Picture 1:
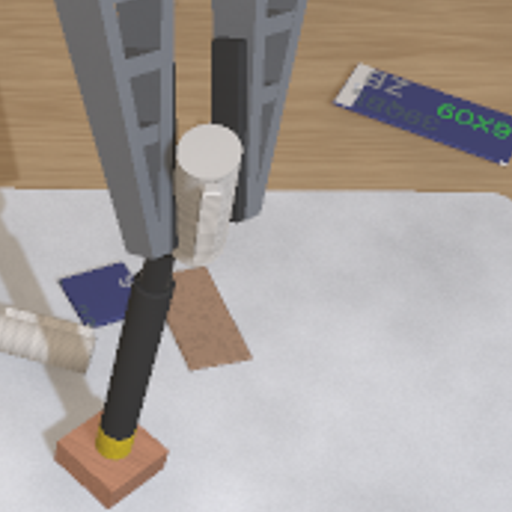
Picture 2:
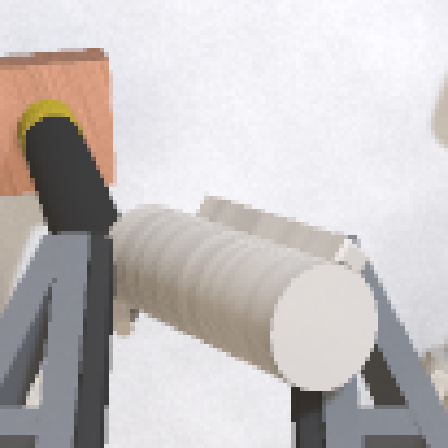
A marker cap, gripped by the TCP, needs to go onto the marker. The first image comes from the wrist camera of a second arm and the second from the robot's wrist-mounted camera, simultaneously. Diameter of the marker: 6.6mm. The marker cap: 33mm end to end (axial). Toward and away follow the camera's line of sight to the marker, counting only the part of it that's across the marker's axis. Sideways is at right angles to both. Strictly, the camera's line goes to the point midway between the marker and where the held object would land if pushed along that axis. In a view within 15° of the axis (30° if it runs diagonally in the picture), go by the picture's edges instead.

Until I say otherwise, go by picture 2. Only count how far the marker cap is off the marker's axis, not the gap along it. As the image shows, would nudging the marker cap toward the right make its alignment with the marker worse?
Yes

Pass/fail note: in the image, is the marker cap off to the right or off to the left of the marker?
Off to the right

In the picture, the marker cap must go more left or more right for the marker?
More left

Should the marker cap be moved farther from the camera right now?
Yes

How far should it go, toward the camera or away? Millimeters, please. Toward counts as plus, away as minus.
-8 mm

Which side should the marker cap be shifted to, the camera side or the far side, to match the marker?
The far side, 8 mm.

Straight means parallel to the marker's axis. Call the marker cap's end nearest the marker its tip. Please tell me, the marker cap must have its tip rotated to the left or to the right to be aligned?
To the right.

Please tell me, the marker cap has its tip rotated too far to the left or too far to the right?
Too far to the left.
